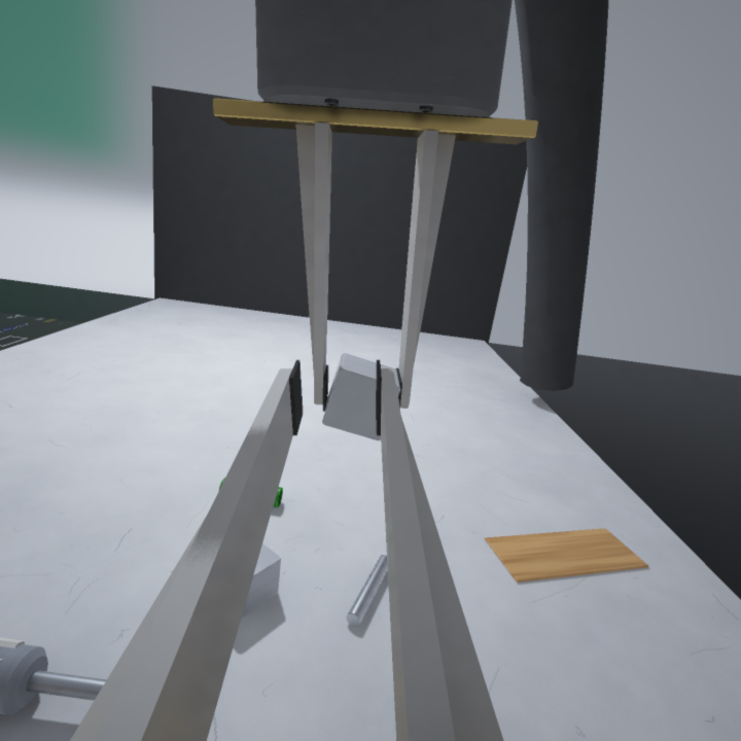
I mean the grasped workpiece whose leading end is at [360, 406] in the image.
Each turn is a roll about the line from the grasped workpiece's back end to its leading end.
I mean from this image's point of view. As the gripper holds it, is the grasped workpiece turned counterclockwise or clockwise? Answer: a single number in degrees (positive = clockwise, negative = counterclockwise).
15

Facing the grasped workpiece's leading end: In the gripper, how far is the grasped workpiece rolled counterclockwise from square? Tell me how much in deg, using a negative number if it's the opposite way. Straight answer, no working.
-15
